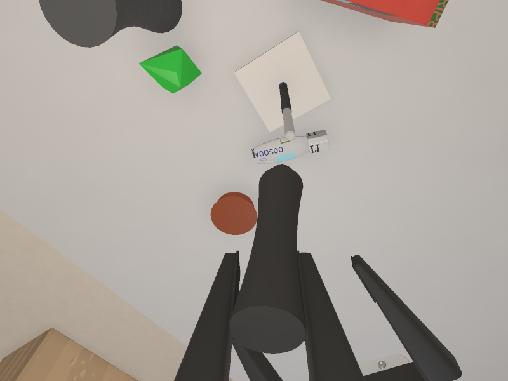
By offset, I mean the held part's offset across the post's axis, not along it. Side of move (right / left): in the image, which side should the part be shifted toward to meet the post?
Right

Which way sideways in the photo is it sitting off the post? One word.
left

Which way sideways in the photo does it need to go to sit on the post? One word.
right

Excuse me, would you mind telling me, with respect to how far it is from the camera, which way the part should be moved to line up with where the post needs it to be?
Farther from the camera

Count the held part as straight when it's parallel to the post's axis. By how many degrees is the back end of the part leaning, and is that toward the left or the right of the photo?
4°, toward the left.

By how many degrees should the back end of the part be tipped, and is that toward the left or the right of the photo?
4°, toward the right.

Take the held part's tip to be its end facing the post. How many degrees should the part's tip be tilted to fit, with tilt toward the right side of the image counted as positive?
-4°
